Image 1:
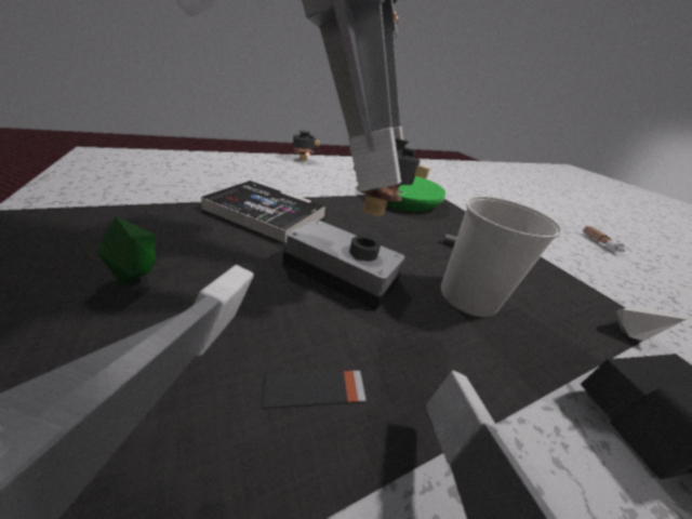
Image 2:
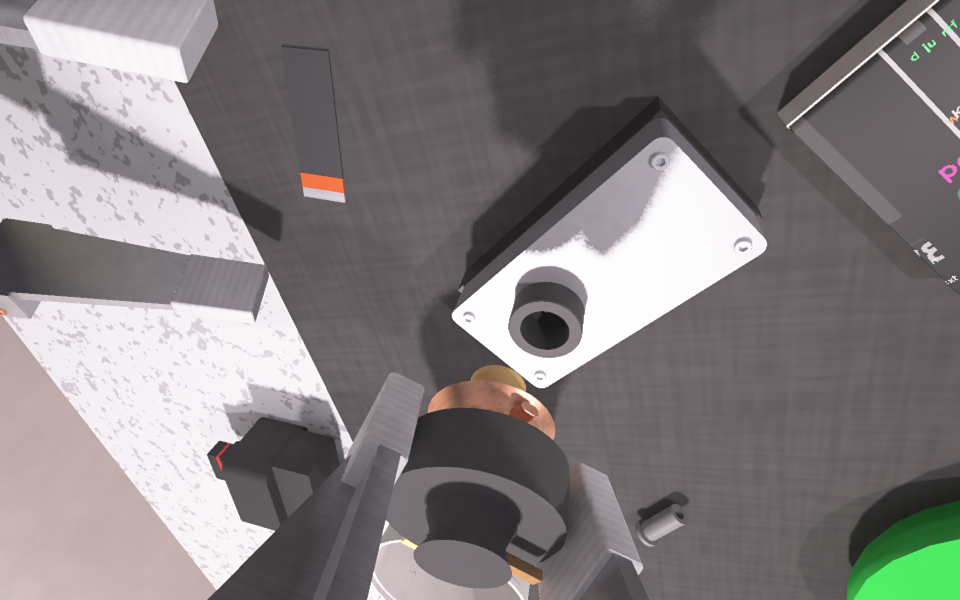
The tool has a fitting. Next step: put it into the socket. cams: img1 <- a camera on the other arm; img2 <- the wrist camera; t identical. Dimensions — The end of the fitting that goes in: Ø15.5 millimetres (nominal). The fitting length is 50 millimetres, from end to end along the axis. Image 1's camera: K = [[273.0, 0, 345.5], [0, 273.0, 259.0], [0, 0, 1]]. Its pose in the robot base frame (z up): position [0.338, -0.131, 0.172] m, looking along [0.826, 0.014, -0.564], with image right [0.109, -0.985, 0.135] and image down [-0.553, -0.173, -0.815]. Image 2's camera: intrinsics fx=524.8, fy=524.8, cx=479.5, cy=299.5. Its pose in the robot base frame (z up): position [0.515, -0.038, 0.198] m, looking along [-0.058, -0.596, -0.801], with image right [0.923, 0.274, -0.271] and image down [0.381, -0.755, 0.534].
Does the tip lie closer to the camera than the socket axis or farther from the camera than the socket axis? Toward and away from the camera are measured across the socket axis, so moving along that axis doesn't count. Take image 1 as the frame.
closer
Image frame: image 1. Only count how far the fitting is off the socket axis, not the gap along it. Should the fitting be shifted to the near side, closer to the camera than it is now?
No
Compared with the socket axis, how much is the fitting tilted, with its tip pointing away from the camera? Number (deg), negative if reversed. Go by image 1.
-3
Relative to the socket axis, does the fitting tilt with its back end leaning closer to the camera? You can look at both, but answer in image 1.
no
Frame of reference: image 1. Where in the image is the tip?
[373, 211]
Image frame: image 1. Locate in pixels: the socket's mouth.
[366, 242]
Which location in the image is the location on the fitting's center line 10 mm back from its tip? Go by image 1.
[376, 198]
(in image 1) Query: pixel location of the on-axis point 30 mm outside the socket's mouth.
[374, 207]
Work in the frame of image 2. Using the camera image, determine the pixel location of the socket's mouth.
[544, 331]
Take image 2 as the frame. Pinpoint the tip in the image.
[498, 383]
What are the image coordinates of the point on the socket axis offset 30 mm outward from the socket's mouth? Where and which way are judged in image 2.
[531, 398]
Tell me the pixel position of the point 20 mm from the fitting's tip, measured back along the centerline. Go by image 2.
[486, 443]
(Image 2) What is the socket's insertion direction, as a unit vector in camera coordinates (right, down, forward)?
[0.22, -0.58, 0.78]
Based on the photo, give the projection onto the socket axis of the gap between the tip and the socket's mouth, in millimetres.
30
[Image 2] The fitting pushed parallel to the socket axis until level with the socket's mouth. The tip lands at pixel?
[516, 318]
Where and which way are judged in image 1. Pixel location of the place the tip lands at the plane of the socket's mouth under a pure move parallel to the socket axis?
[364, 247]
